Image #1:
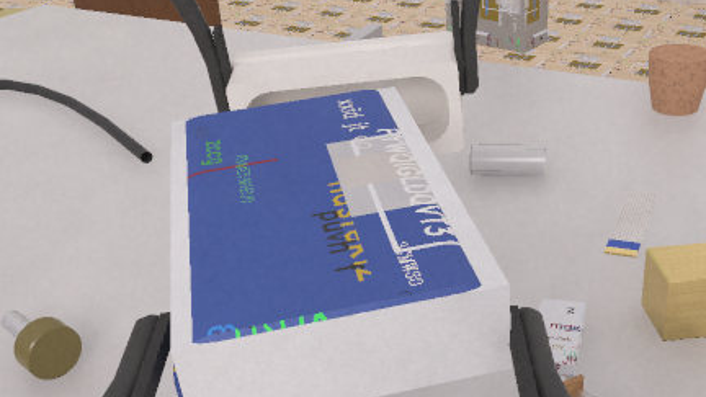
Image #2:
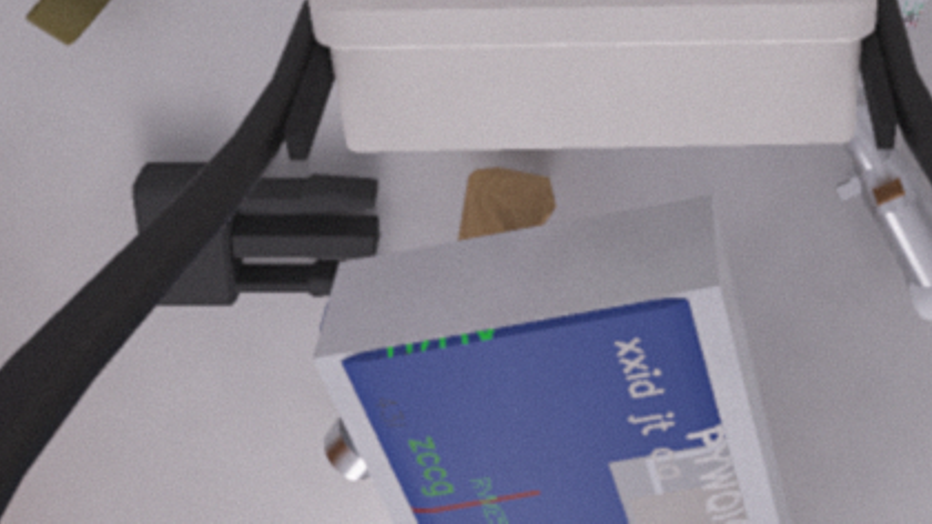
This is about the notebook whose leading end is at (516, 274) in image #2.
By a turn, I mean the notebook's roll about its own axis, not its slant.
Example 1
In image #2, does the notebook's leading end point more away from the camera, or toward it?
toward
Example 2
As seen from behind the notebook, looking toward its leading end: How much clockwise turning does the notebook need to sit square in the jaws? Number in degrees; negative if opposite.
5
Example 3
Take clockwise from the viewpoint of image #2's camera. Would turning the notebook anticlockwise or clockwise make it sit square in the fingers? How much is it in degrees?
5 degrees anticlockwise
